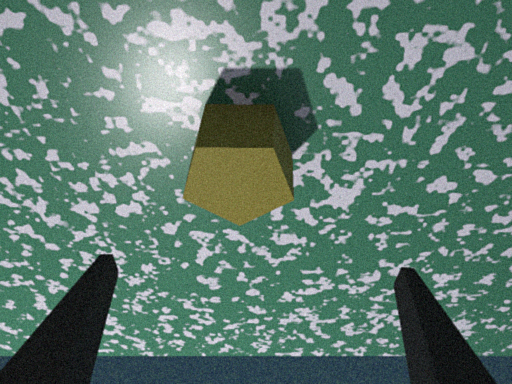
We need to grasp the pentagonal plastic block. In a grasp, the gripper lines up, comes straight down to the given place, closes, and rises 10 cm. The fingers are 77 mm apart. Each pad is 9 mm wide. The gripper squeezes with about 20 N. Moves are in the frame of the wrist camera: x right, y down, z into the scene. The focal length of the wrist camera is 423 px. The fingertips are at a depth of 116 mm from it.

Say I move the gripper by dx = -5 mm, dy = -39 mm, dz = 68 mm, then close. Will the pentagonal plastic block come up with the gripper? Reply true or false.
true

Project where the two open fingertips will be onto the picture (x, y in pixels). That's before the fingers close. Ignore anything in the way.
(156, 146) and (333, 154)

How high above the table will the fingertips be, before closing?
7 mm

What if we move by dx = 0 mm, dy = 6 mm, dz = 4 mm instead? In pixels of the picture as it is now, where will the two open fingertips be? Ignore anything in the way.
(120, 279) and (393, 292)
